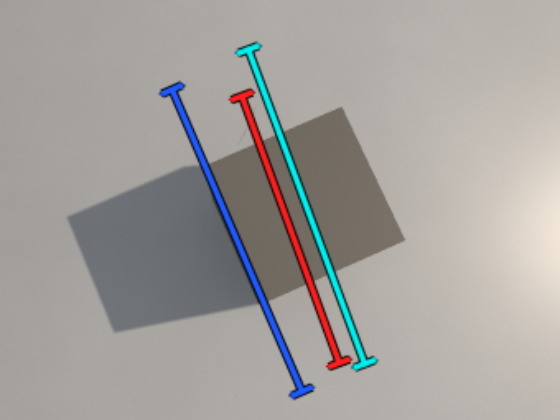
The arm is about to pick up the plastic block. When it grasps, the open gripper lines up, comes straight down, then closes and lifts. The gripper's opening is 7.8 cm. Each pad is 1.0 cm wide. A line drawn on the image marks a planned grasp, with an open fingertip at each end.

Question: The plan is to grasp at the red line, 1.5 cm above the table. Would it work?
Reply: Yes.
